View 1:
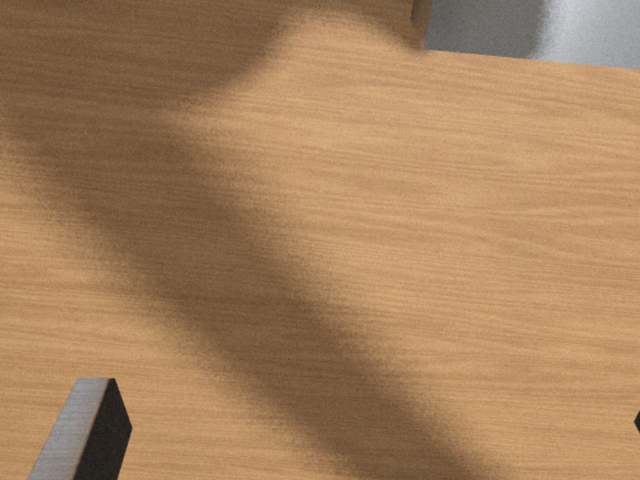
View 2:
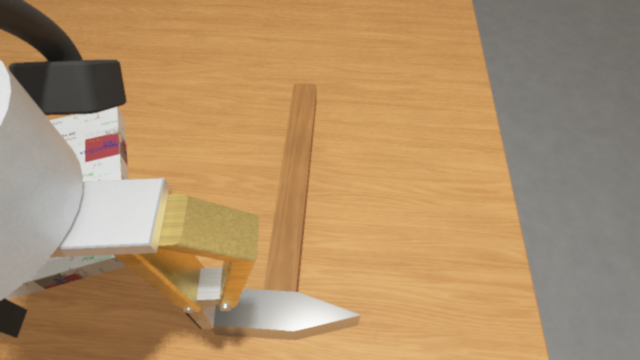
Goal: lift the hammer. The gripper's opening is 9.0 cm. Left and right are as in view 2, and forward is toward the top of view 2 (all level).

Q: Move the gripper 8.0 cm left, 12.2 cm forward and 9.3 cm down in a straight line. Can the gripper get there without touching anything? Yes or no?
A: Yes
